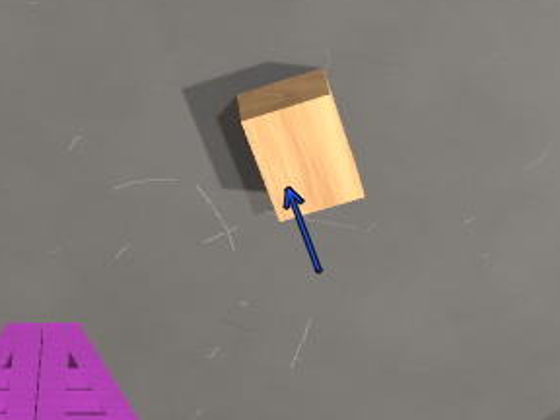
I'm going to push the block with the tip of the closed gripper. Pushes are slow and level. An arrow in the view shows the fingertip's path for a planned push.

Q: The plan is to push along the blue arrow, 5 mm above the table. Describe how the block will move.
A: It slides, and turns clockwise by about 15° (seen from above).
